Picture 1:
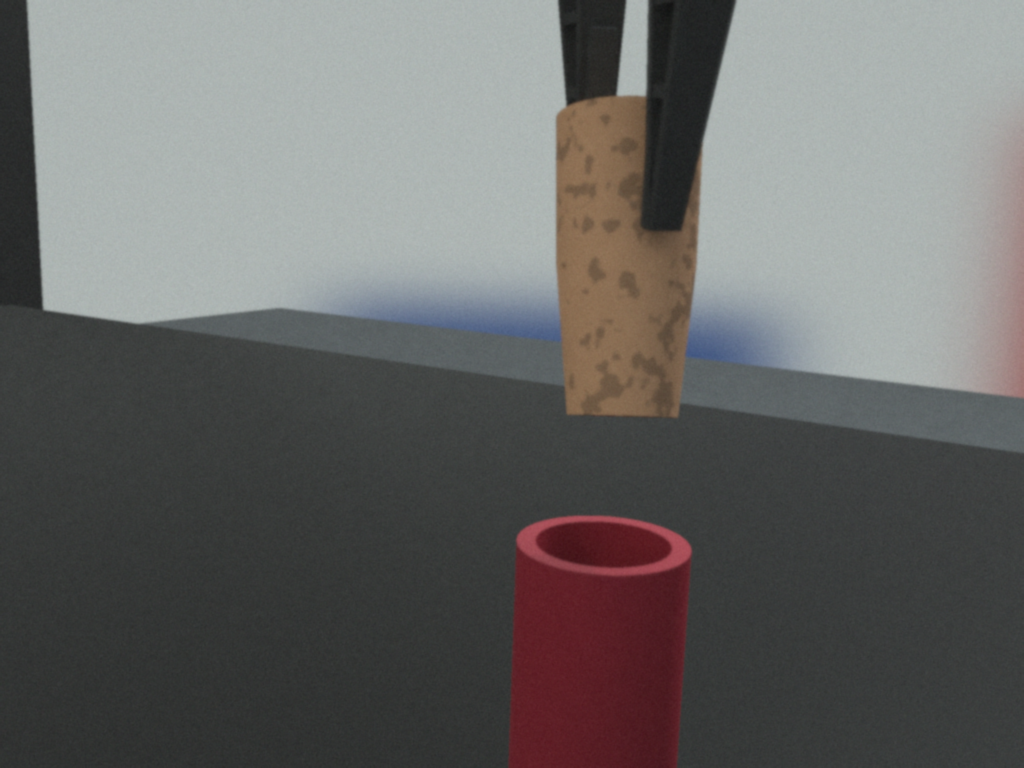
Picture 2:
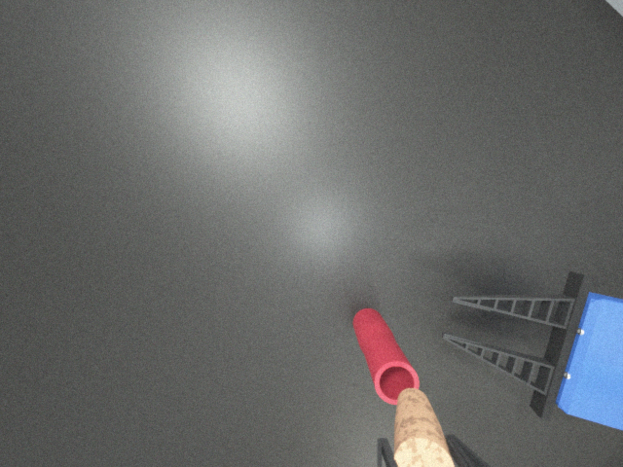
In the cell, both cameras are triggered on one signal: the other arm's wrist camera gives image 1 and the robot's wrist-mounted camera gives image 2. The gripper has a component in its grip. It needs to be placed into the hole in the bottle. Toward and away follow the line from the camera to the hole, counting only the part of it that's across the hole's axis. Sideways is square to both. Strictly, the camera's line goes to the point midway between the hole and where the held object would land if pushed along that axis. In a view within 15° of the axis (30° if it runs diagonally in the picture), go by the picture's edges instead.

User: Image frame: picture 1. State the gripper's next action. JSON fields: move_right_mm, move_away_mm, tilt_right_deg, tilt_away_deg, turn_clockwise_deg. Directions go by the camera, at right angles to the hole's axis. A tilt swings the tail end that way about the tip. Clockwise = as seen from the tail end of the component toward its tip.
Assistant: {"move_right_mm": -1.8, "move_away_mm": 3.1, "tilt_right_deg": 2, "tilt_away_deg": -13, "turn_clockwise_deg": 0}
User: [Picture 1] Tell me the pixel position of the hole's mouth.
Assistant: (603,543)
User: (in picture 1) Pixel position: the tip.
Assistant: (621,416)
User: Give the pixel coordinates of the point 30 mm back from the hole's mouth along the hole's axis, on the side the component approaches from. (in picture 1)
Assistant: (613,356)
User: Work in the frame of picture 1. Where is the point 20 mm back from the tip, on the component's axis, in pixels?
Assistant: (625,284)
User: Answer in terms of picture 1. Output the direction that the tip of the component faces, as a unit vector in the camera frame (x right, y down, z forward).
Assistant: [-0.03, 1.00, -0.04]
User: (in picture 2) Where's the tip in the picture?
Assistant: (413,403)
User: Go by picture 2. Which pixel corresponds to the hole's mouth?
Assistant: (396,383)
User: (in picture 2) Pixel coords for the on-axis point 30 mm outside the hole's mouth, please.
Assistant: (411,415)
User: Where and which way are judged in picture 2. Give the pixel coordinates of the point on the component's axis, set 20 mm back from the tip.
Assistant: (417,426)
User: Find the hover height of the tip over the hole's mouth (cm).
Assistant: 2.1
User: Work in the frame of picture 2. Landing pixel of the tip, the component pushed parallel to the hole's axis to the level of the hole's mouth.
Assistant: (402,382)
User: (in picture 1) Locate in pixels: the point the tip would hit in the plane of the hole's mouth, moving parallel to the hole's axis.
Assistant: (614,550)
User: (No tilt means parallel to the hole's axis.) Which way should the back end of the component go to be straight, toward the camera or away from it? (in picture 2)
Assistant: Away from the camera, by 8°.
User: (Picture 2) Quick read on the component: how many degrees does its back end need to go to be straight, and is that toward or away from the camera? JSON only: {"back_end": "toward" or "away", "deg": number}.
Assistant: {"back_end": "away", "deg": 8}
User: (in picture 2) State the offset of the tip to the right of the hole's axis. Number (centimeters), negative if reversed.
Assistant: 0.3
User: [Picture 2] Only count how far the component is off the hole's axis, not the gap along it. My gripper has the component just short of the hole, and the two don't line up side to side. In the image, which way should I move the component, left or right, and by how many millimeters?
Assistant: Left, 3 mm
